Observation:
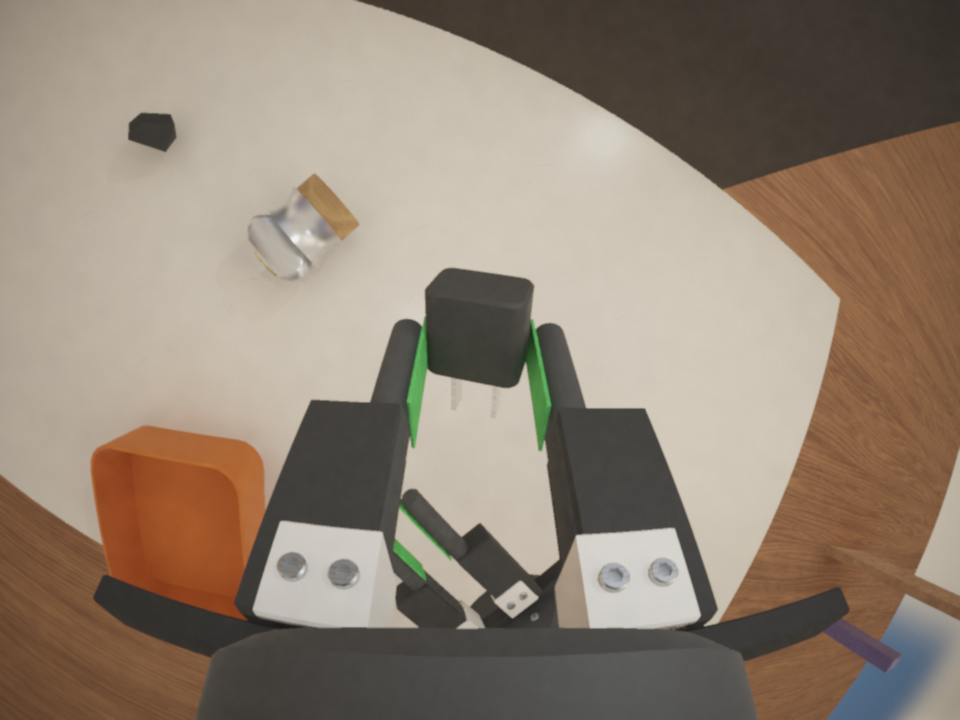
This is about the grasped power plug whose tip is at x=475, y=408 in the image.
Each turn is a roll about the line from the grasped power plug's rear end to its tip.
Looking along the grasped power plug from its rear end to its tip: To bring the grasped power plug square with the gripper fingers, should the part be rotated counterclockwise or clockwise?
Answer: Counterclockwise
